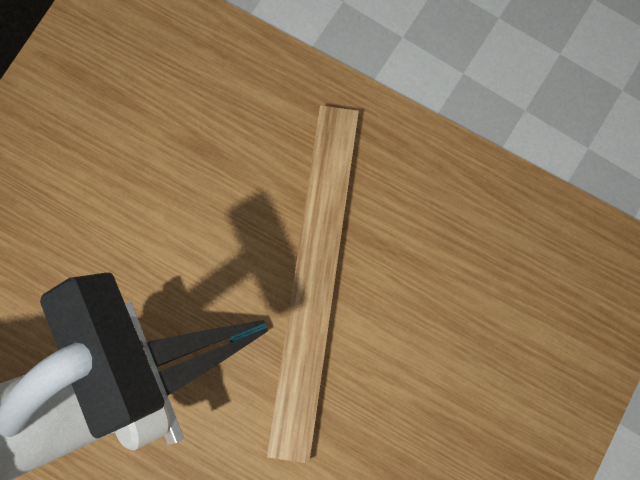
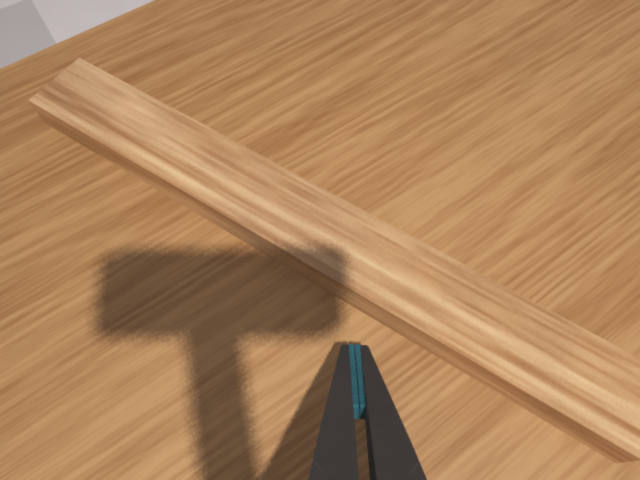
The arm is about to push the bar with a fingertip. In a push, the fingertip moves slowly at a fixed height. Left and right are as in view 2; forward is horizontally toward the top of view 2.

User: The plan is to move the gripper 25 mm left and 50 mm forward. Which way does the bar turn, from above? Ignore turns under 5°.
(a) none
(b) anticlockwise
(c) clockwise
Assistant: a

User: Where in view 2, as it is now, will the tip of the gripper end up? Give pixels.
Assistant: (283, 217)
